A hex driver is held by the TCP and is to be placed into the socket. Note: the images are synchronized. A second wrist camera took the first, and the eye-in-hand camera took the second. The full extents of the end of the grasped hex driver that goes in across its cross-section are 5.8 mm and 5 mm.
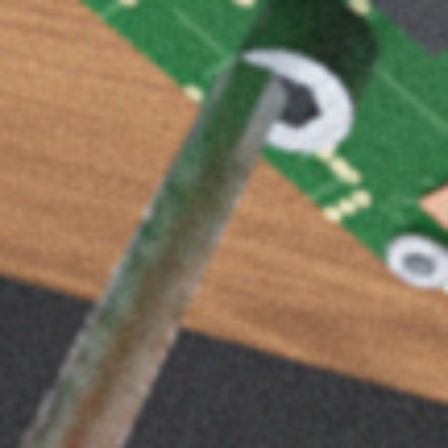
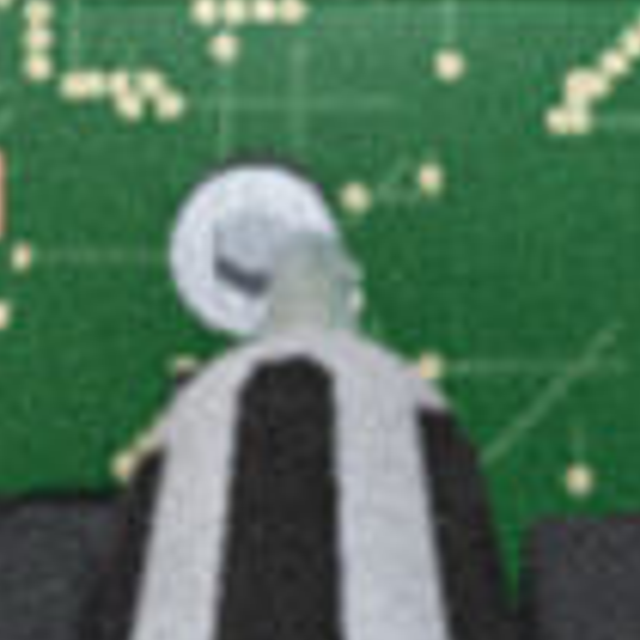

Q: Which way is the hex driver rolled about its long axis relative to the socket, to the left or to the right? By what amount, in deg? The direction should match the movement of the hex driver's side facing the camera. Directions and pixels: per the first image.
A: 0°
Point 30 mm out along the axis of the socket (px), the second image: [241, 378]
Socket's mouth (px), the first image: [286, 101]
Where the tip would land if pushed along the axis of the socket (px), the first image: [260, 69]
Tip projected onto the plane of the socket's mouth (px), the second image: [308, 264]

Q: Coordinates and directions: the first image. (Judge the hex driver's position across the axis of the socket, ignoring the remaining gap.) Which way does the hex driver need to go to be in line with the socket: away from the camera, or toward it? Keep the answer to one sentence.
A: It needs to go away from the camera.
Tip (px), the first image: [254, 82]
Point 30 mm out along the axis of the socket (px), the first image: [151, 385]
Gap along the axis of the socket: 1.6 mm
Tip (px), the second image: [308, 269]
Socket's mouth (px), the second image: [254, 251]
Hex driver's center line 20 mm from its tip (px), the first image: [163, 262]

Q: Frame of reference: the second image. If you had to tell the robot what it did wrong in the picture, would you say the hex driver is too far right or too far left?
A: I'd say it's too far right.

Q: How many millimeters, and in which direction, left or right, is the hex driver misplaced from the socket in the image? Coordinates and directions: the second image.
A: 3.6 mm, right
